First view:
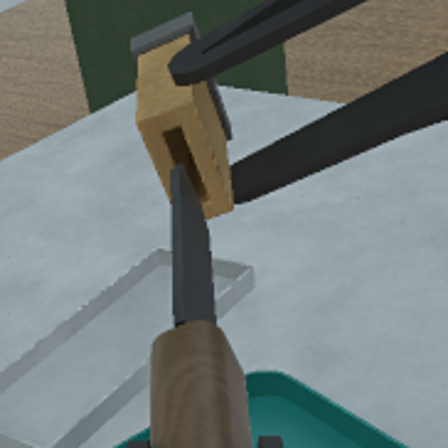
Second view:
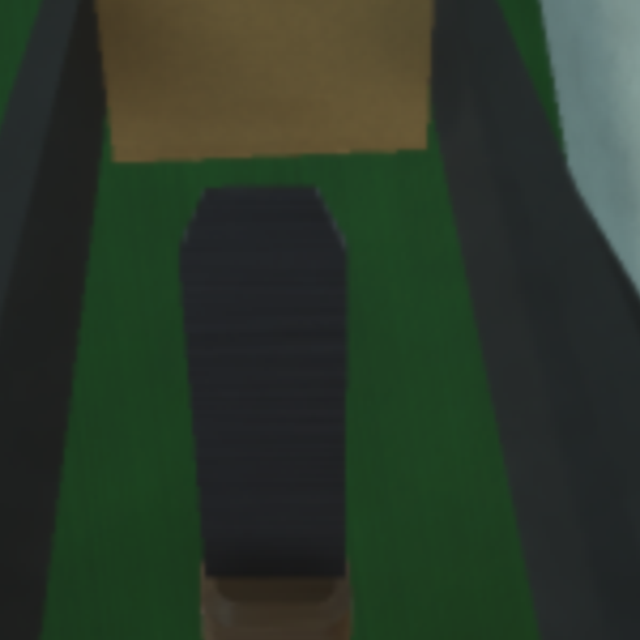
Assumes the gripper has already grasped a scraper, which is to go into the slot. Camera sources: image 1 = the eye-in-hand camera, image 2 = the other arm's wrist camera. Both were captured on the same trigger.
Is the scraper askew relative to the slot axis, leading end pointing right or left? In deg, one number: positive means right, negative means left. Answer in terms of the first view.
0

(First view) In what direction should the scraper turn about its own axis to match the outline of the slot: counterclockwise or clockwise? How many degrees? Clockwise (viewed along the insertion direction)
clockwise, 2 deg

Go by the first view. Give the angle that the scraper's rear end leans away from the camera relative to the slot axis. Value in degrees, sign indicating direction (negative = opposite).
0

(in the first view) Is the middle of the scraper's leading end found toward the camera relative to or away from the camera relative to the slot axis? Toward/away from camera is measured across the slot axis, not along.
toward

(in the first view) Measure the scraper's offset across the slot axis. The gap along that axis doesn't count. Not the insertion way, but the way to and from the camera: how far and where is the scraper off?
1.0 mm too close to the camera
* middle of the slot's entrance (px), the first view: (186, 169)
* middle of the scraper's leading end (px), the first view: (189, 184)
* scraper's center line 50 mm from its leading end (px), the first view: (196, 319)
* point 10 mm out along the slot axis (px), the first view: (187, 190)
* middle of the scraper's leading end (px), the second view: (260, 189)
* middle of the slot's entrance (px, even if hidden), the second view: (265, 112)
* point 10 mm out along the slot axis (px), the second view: (268, 192)
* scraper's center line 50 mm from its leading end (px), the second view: (272, 510)
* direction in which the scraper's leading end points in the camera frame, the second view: [-0.08, -0.81, -0.58]
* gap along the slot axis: 9.0 mm
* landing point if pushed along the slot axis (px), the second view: (257, 117)
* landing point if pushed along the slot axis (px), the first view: (188, 164)
